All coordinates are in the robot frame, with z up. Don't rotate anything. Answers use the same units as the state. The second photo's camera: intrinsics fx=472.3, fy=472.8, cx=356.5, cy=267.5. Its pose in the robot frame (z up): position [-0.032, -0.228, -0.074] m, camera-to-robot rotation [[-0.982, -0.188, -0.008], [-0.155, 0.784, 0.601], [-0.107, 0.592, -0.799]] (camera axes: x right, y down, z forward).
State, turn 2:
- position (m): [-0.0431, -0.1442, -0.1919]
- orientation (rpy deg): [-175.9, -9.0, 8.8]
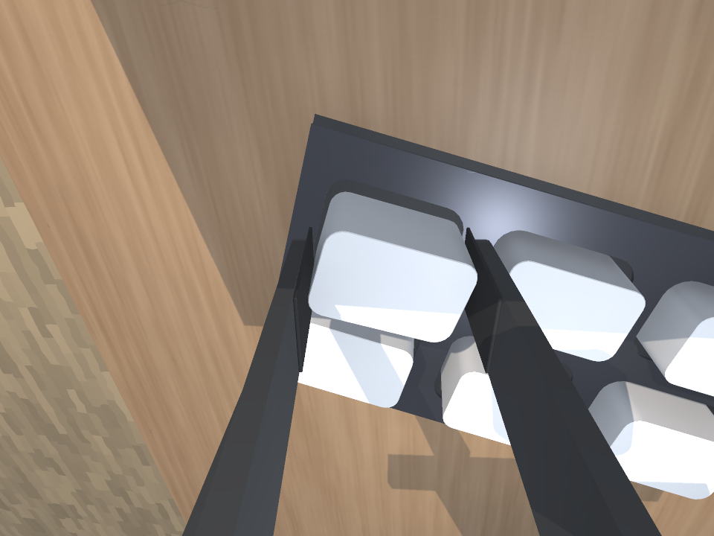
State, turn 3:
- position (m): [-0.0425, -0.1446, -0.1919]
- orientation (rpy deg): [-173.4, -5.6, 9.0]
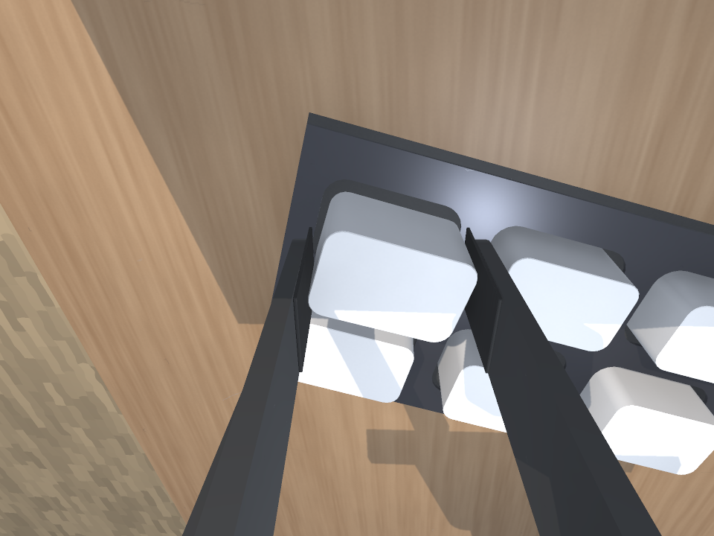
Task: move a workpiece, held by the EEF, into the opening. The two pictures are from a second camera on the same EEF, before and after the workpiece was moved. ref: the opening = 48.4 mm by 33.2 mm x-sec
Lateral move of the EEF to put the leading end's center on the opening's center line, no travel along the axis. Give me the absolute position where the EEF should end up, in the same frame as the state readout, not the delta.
[-0.0422, -0.1415, -0.1915]

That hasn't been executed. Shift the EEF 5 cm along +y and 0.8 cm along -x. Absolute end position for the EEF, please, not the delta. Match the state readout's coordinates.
[-0.0505, -0.0946, -0.1919]

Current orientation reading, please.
[-173.4, -5.6, 9.0]
